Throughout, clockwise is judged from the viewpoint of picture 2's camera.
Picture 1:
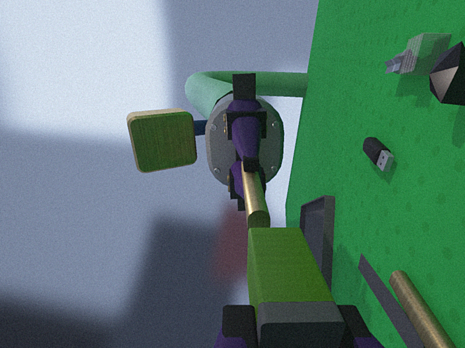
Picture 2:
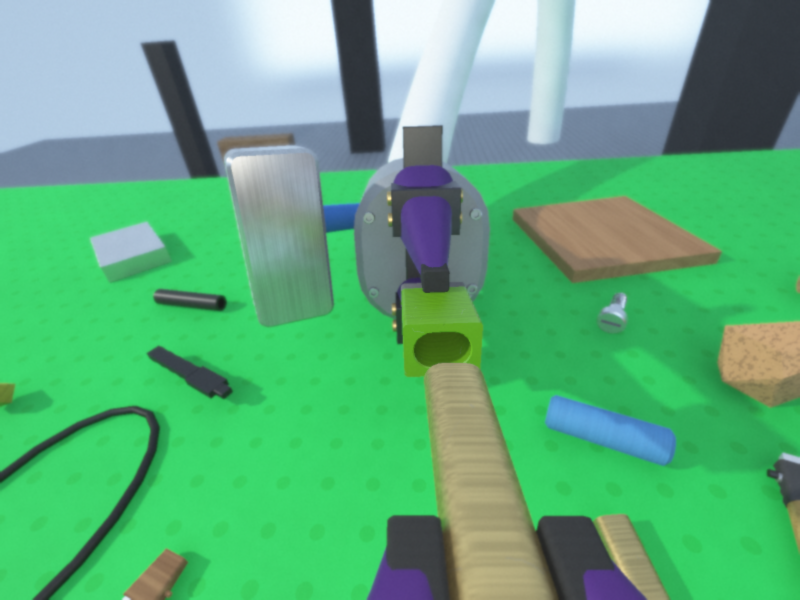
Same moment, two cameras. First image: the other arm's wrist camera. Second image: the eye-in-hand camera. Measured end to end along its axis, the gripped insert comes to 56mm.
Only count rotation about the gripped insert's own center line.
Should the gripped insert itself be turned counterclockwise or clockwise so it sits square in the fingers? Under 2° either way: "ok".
ok
